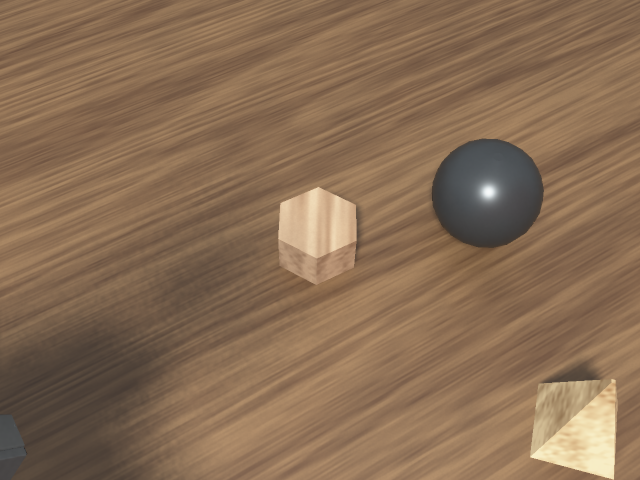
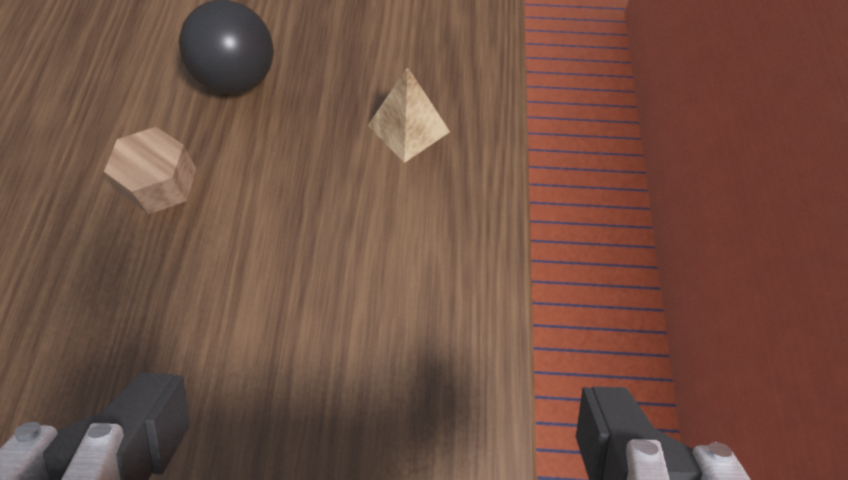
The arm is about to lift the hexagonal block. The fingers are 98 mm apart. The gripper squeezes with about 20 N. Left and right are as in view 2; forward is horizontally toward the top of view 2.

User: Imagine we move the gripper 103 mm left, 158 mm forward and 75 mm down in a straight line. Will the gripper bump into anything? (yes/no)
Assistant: no
